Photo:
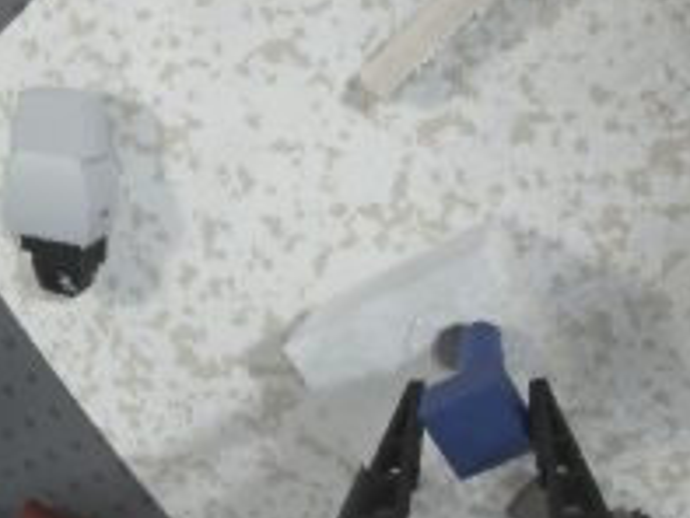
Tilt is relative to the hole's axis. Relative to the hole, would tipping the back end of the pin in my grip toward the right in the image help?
No

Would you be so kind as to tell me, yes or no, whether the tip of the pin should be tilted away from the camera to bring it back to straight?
No

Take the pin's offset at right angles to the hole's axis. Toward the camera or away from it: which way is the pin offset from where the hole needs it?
Toward

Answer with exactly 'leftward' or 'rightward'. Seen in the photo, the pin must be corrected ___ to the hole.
leftward
